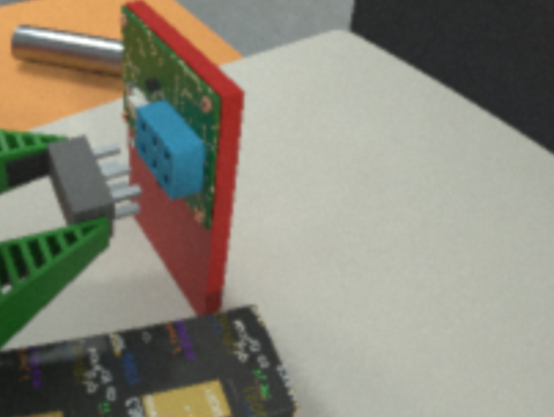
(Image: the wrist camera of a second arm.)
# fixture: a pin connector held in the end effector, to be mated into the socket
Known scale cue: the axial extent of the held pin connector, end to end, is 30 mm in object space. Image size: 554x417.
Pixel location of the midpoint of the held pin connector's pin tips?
[128, 177]
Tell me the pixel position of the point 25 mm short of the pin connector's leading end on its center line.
[71, 193]
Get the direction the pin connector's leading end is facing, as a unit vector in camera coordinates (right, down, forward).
[0.93, -0.25, 0.27]
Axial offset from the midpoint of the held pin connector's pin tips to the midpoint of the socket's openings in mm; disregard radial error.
12.1 mm
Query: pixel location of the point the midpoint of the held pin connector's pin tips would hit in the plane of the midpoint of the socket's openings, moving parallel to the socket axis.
[154, 170]
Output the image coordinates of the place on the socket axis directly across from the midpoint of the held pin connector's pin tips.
[126, 160]
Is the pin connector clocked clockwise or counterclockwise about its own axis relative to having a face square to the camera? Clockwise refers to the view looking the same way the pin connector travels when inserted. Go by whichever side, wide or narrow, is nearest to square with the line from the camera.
counterclockwise
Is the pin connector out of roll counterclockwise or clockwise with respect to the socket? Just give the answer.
clockwise
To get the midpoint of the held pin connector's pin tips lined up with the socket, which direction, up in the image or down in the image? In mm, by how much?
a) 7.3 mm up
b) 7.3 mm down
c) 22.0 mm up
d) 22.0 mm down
a
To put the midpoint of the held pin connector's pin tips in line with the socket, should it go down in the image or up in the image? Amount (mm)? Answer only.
up, 7.3 mm
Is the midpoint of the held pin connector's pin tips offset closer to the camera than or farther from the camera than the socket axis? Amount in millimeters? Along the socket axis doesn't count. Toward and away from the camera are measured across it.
Unclear from this view: somewhere between 7.0 mm closer and 8.0 mm farther. A closer look or another angle would help.
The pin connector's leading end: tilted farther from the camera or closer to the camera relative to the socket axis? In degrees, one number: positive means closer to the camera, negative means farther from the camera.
3
